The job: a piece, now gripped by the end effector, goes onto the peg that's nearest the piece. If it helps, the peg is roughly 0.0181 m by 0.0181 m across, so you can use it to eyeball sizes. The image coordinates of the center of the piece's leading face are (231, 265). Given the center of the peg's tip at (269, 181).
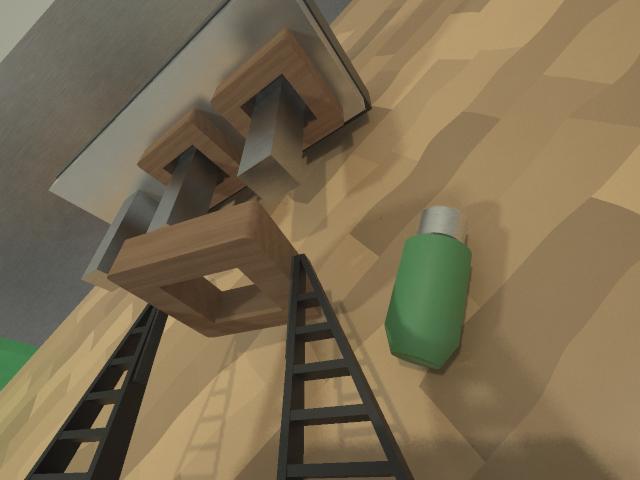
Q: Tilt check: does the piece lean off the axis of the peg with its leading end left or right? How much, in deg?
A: 0.0°

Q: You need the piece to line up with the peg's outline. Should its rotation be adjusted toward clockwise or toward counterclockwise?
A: It should be adjusted toward counterclockwise.

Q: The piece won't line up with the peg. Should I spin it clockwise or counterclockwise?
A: Spin it 13.7° counterclockwise.

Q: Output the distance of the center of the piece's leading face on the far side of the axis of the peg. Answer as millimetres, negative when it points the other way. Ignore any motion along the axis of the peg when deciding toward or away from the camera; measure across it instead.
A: 9.9

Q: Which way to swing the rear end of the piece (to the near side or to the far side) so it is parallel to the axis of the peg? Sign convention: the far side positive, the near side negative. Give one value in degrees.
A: 0.0

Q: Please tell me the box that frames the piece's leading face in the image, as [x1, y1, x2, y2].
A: [121, 197, 322, 307]

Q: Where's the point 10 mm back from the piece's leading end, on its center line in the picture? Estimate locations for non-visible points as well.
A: (226, 290)

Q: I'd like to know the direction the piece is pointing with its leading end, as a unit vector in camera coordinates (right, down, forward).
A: [0.00, -0.78, 0.63]

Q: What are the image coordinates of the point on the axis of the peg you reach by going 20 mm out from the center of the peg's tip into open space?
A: (263, 217)

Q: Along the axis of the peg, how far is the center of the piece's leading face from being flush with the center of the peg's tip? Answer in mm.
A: 35.9 mm

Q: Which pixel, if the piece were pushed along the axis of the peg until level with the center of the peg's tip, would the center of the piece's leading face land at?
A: (246, 194)

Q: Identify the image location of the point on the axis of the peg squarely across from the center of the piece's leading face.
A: (258, 252)

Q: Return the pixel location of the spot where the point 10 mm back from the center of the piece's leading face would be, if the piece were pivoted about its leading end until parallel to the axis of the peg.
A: (226, 290)
